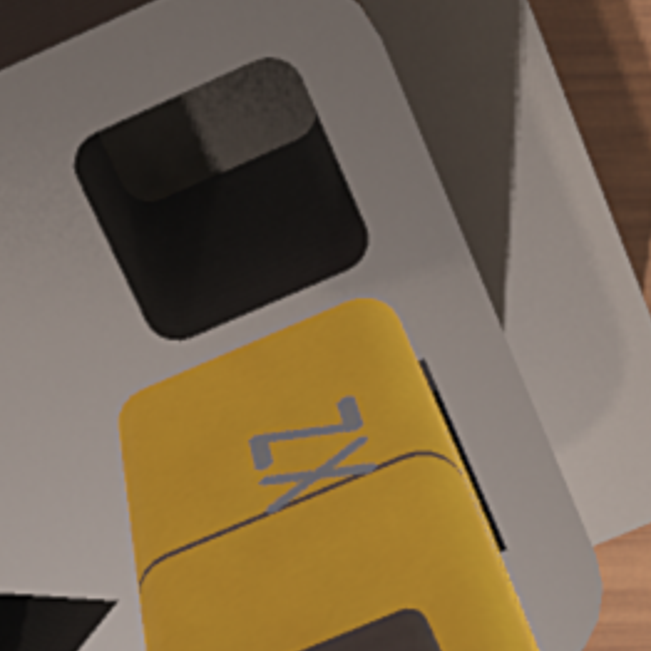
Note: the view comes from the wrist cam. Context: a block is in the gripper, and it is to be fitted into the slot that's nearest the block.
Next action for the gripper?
It's lined up and straight, so slide it straight in.
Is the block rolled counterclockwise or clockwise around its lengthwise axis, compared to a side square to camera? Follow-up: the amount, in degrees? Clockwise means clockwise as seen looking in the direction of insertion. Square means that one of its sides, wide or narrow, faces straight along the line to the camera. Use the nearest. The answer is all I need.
9 degrees counterclockwise
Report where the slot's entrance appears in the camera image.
(222, 202)
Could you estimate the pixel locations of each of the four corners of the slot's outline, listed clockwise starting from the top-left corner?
(61, 147), (288, 45), (379, 257), (159, 352)
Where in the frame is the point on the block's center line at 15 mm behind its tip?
(325, 559)
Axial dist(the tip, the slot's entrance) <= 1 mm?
no
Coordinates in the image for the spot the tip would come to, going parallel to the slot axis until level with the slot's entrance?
(227, 203)
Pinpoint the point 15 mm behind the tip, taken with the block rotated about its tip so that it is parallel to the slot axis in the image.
(326, 559)
